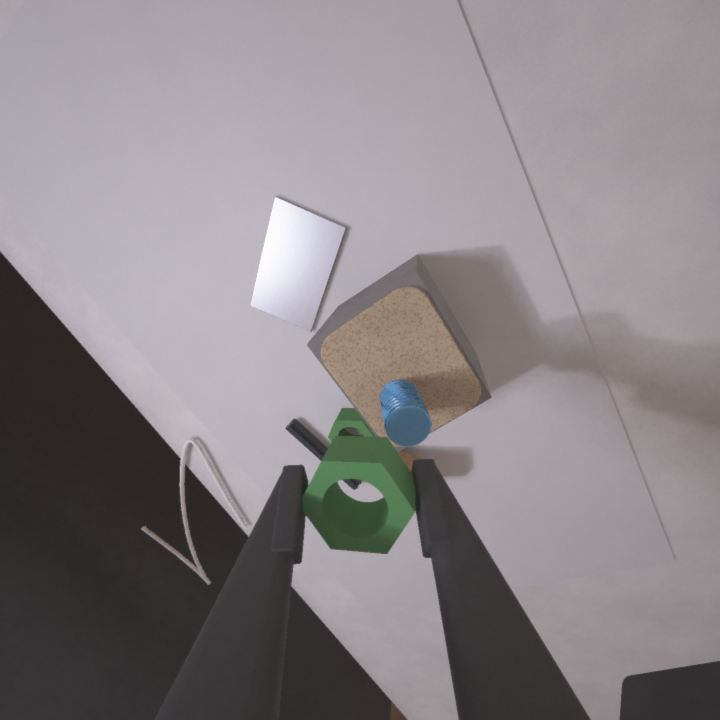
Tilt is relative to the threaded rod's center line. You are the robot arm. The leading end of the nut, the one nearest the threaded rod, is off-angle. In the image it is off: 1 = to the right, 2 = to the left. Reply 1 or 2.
1

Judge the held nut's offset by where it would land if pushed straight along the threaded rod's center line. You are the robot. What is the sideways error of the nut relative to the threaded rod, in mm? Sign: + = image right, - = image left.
-20.3 mm

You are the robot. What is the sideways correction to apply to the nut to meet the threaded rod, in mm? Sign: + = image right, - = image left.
+20.3 mm

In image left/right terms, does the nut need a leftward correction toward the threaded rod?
No

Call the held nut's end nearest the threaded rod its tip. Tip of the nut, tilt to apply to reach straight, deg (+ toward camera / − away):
6°

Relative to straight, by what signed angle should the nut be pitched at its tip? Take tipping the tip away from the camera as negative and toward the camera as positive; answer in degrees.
+6°

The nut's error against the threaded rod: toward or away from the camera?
Away

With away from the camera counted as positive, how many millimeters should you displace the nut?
-3.9 mm
